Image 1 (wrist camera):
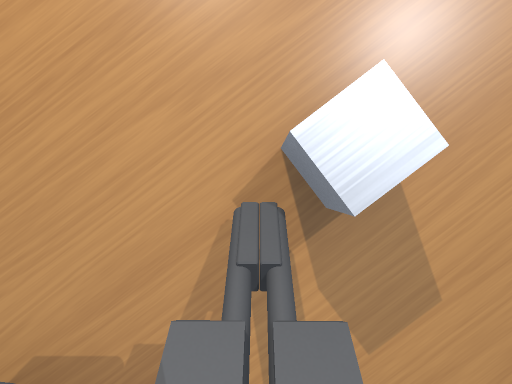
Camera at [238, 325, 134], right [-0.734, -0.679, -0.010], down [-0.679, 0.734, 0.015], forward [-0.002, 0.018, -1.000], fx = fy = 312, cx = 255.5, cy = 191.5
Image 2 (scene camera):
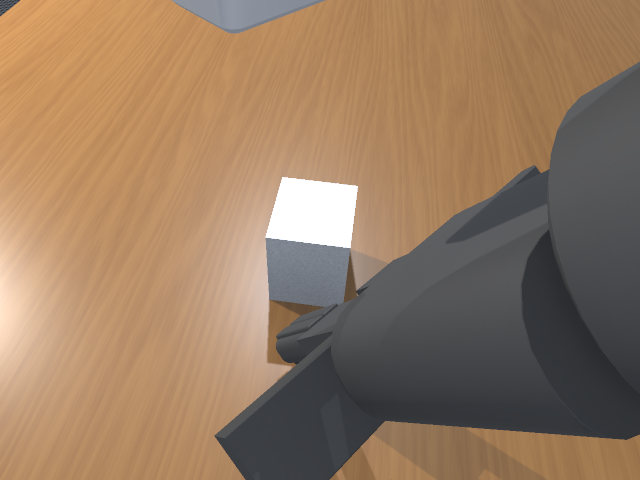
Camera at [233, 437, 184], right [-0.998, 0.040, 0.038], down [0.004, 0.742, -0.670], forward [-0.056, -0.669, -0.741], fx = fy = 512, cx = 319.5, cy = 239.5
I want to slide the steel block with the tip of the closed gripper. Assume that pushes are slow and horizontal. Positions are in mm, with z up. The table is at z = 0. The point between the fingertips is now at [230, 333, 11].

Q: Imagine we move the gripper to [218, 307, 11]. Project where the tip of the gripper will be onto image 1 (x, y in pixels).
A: [327, 188]

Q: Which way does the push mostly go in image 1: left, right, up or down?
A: right

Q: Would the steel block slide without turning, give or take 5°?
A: No.

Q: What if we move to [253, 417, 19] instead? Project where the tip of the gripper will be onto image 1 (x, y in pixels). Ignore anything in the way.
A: [62, 338]

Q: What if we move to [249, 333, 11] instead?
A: [224, 183]
